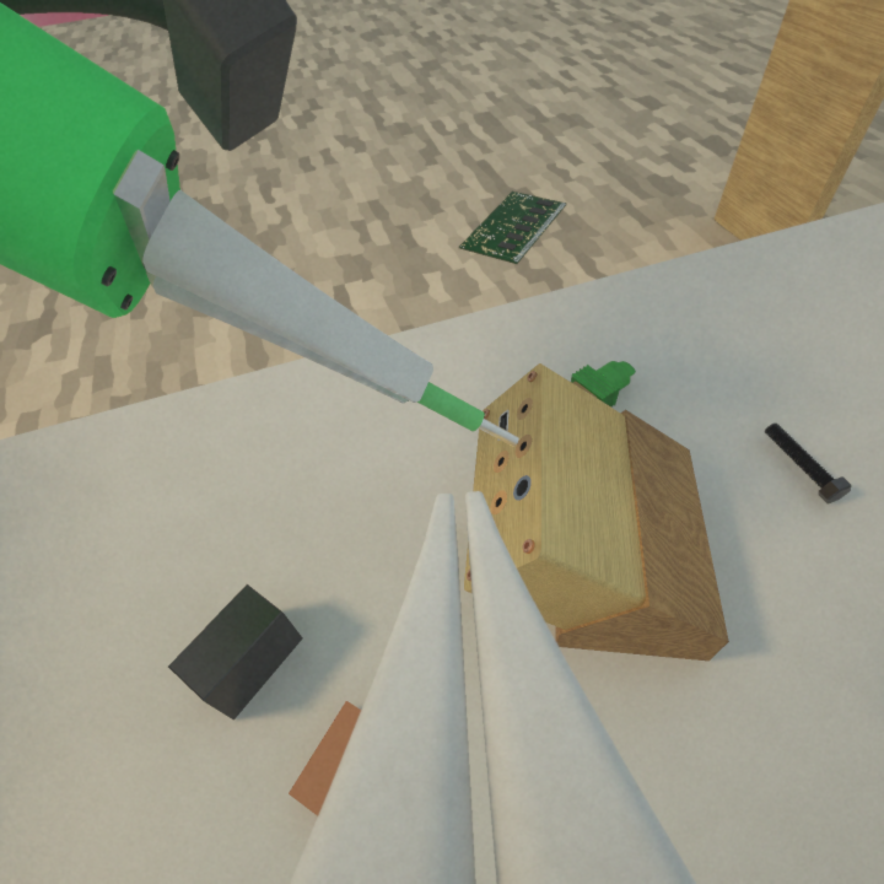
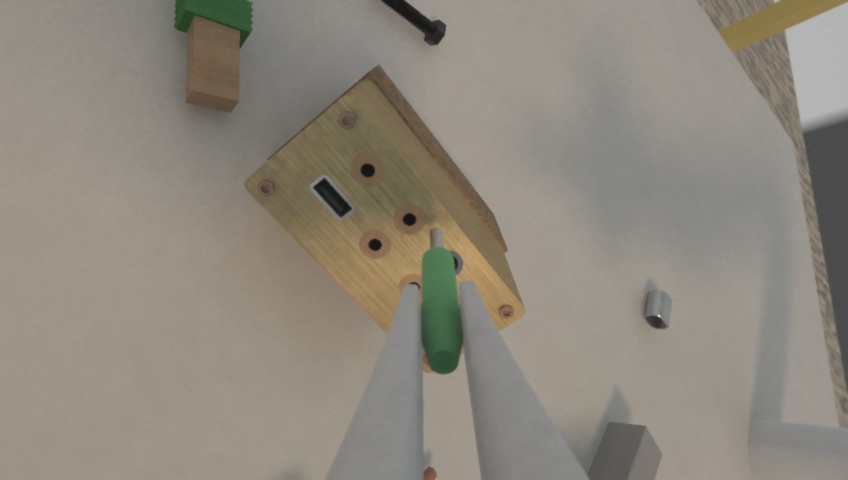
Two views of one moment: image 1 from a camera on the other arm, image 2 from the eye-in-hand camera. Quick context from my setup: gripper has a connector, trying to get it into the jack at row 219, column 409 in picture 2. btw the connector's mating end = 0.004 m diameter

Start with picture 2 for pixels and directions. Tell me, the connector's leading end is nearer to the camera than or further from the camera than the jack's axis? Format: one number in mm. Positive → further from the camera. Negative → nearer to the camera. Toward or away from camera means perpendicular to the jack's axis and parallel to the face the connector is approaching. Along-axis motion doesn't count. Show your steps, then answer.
Picture 2: leading end at (436, 233), jack at (409, 219)
Picture 1: leading end at (516, 442), jack at (523, 446)
Let g be the gap along the axis, d the offset away from picture 2's camera, and s the offset to the right in picture 2
s ≈ 7.9 mm
In picture 2 it looks 3.4 mm out along the axis: 0.37 g + 0.93 d - 0.07 s = 3.4
In picture 1 it looks 2.9 mm out along the axis: 0.87 g - 0.07 d - 0.5 s = 2.9
Solving: g = 8.0 mm, d = 1.1 mm
Answer: +1.1
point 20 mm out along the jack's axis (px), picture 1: (482, 423)
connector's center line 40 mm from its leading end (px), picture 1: (425, 393)
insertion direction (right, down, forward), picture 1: [0.83, 0.42, 0.38]
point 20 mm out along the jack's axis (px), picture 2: (407, 247)
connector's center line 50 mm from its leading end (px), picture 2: (442, 336)
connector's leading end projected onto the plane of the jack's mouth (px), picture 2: (435, 222)
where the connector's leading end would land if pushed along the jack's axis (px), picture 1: (532, 451)

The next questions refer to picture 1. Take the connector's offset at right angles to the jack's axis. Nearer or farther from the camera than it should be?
nearer

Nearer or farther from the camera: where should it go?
farther
